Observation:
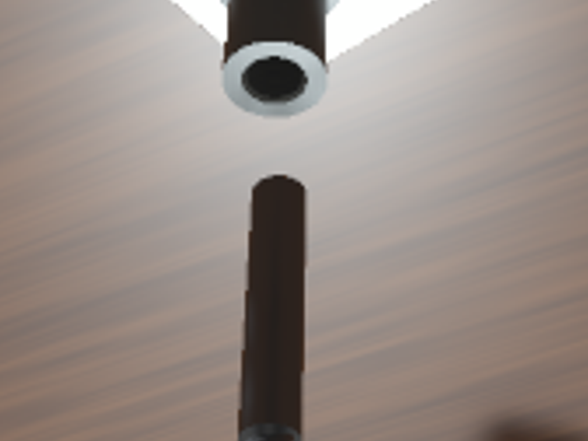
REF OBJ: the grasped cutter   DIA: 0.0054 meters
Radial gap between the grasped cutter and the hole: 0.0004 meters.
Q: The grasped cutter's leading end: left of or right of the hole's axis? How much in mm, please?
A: 1.0 mm right
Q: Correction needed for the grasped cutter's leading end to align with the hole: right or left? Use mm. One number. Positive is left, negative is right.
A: 1.0
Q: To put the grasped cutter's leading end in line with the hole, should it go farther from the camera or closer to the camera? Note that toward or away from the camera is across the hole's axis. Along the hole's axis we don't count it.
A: Farther
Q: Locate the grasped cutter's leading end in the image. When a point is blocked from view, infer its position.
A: (279, 189)
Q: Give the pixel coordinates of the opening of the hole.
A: (274, 80)
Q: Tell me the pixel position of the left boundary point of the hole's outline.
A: (246, 79)
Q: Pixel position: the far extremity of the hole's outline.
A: (273, 100)
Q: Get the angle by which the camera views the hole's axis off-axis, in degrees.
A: 45
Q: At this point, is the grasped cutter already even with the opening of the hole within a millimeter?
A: No
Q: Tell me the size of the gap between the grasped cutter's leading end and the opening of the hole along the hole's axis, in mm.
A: 16.1
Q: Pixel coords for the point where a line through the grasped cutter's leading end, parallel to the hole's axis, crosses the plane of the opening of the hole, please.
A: (283, 75)
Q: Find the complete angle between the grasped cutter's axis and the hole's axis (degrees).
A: 0
